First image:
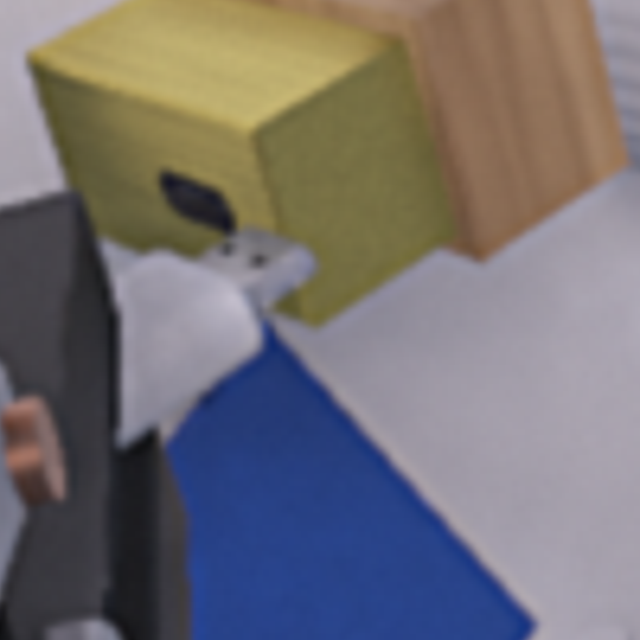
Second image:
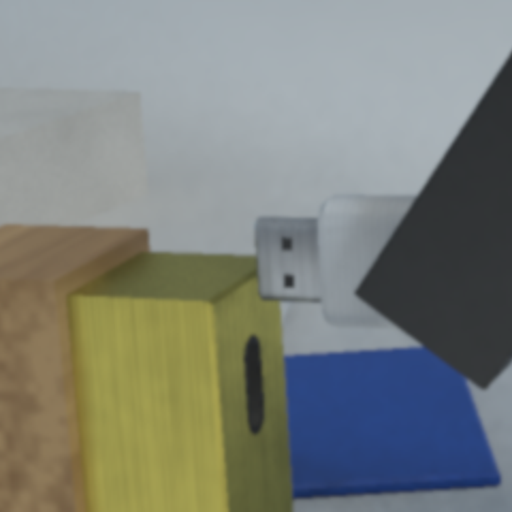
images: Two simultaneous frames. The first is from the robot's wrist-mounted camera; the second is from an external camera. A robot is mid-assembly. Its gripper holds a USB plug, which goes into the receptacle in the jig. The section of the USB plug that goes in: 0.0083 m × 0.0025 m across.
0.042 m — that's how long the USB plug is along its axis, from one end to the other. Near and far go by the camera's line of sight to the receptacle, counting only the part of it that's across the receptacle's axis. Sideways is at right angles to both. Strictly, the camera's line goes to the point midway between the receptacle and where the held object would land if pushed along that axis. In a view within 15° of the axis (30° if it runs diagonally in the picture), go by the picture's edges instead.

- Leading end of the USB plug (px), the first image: [282, 247]
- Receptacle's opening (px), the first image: [197, 202]
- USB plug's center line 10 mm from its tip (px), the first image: [176, 319]
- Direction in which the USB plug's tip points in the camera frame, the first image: [0.76, -0.43, 0.49]
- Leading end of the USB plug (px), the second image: [259, 258]
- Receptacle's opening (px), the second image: [254, 384]
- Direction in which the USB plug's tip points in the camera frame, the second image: [-0.92, -0.06, 0.38]
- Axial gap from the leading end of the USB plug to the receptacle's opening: 0.16 cm
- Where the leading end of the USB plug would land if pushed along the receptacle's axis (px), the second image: [244, 258]
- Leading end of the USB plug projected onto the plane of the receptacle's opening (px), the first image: [298, 237]
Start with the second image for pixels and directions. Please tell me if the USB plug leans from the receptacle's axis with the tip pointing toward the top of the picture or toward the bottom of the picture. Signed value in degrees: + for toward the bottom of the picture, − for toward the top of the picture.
0
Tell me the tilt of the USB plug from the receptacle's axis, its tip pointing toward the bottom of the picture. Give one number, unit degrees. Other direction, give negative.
0
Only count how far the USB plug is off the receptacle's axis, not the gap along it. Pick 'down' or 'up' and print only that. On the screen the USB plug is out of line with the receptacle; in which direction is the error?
up
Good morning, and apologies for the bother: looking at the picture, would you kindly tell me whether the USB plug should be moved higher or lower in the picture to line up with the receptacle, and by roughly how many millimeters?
Lower, by 12.3 mm
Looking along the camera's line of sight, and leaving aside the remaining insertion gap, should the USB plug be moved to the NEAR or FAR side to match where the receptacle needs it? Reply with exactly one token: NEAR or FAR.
FAR
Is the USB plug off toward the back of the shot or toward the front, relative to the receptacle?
Toward the front
